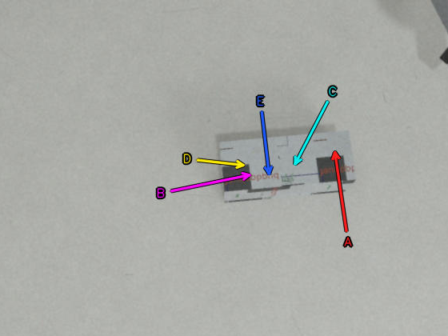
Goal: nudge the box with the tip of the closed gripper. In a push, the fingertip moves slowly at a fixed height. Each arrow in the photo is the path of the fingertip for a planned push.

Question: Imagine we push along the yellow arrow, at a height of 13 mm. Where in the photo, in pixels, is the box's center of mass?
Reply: (284, 167)

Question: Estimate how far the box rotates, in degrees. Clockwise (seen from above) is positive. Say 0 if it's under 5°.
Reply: 0
